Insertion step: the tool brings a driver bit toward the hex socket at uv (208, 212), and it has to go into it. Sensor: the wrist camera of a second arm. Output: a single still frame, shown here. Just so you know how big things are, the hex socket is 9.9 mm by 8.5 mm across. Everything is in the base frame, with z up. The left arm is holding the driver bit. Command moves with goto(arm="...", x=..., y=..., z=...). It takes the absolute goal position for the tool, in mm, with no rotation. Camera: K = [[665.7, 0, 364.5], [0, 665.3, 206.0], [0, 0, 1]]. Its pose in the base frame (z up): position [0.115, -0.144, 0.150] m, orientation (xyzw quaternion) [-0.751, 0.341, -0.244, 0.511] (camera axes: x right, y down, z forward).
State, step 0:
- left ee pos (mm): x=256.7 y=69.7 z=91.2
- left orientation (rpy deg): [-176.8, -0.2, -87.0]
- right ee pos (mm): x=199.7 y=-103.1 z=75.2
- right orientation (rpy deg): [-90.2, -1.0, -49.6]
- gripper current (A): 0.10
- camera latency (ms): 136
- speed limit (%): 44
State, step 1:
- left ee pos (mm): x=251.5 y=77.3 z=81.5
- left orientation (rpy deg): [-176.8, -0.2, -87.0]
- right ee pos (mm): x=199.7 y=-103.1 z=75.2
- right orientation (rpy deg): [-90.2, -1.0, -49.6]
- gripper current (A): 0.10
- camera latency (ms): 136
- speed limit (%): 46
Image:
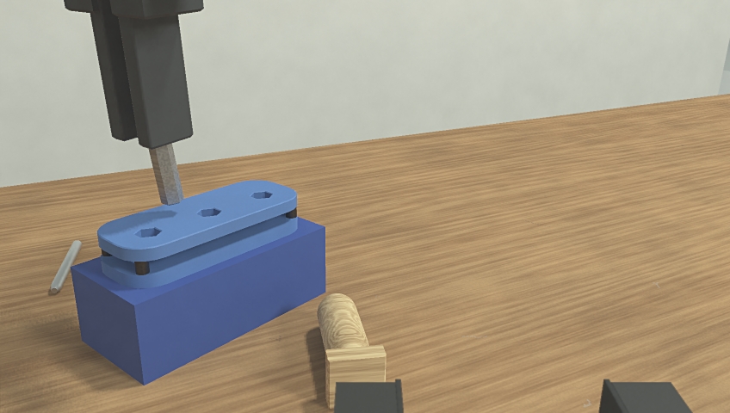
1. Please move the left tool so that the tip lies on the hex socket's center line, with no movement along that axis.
goto(arm="left", x=262.1, y=68.7, z=81.5)

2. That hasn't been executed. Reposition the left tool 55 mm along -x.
goto(arm="left", x=196.5, y=77.3, z=81.5)
